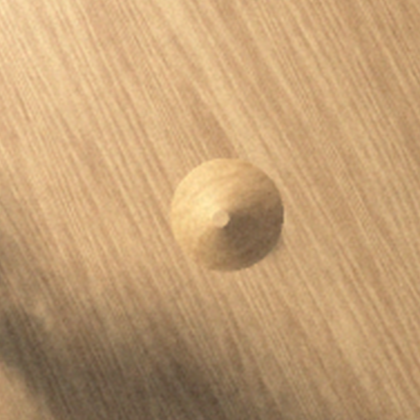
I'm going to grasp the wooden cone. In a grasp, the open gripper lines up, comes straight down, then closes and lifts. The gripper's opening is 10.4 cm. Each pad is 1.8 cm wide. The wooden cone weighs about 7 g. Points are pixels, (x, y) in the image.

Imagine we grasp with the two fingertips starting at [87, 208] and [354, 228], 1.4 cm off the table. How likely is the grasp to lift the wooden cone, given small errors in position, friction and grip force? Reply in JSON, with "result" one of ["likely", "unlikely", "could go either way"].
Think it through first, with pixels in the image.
Way in: clear.
The fingers overlap it by 0.4 cm from their tips.
They meet a corner or a slope.
That's too steep for friction to hold.
Answer: {"result": "unlikely"}
